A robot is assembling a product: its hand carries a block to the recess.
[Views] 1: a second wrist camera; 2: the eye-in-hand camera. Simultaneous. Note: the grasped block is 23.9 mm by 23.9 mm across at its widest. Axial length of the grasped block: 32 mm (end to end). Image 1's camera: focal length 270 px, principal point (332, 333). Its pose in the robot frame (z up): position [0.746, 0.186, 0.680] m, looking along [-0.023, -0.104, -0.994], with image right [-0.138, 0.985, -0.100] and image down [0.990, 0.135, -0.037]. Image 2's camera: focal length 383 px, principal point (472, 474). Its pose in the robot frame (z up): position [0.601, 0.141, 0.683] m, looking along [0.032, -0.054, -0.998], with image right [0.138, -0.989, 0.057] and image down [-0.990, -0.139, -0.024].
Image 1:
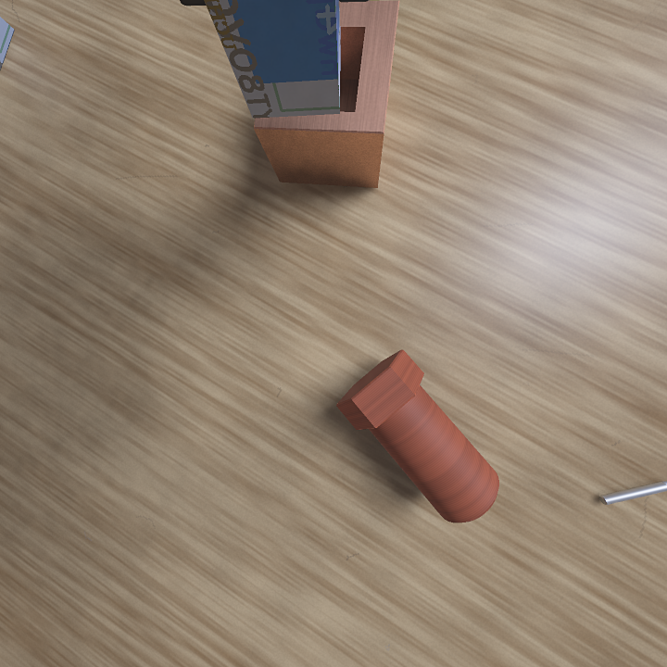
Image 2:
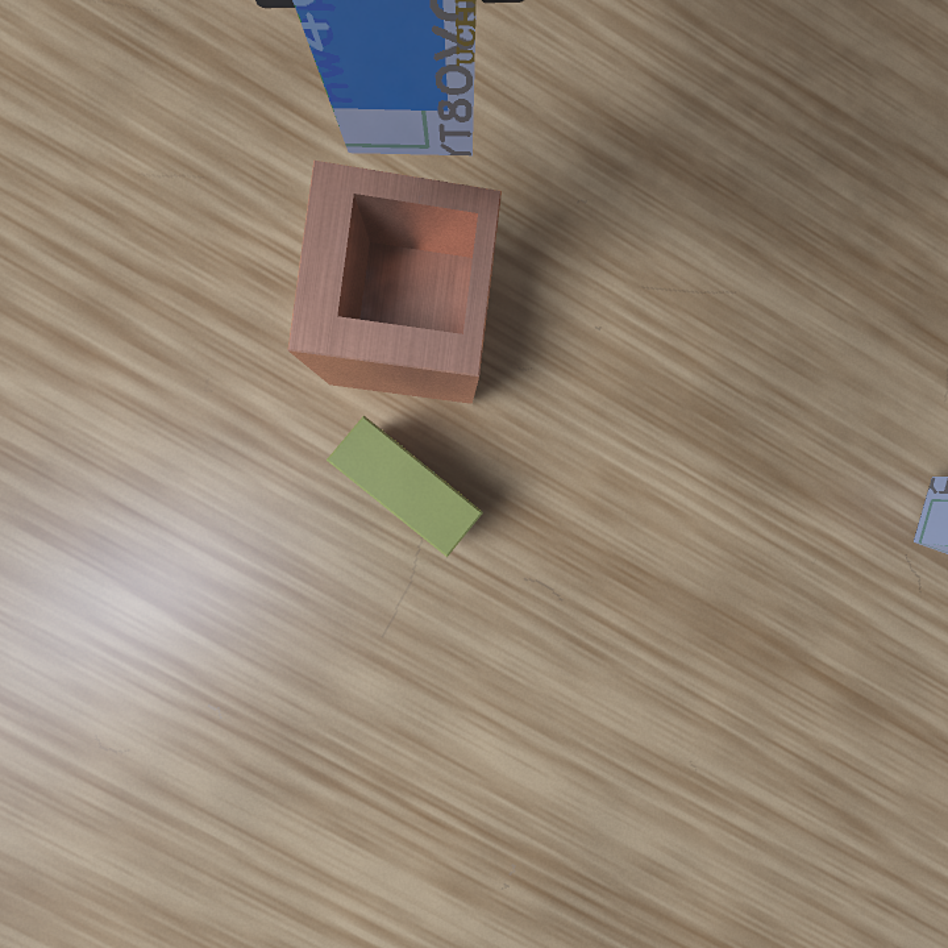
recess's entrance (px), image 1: (316, 68)
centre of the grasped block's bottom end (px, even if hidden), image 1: (296, 77)
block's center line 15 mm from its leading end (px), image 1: (283, 7)
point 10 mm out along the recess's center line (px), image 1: (311, 35)
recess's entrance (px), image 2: (408, 264)
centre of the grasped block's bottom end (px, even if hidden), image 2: (411, 94)
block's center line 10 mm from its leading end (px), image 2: (402, 36)
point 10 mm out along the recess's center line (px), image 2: (403, 237)
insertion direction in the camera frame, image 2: [-0.06, 0.02, 1.00]
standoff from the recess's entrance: 19.2 mm
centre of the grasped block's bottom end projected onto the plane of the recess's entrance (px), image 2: (419, 173)
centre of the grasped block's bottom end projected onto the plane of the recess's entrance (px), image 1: (309, 131)
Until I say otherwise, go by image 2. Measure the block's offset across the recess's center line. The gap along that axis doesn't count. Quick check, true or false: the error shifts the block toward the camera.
False
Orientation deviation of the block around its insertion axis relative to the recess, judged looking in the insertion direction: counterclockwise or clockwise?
counterclockwise
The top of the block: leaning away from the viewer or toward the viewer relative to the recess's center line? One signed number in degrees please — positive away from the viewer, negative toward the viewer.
-2
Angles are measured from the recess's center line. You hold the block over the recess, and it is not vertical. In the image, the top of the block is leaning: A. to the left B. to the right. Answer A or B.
A
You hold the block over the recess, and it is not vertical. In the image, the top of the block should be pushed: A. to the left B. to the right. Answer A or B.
B
